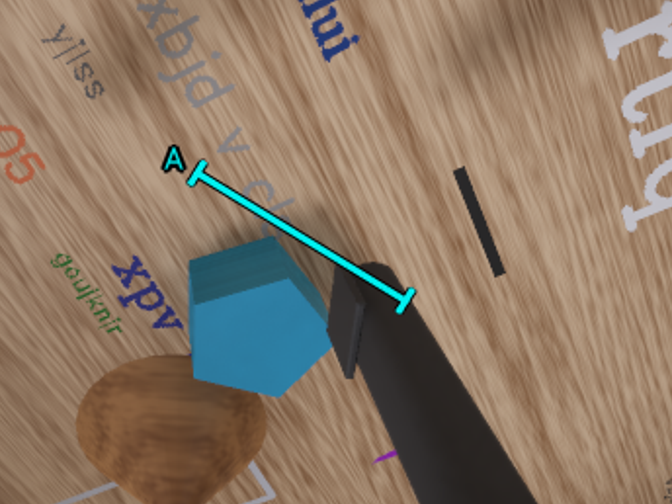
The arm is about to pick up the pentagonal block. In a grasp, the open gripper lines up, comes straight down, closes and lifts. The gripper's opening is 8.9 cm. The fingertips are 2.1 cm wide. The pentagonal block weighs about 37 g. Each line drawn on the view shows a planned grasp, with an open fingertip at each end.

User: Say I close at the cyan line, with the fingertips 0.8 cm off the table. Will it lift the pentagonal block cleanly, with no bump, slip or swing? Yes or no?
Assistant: No
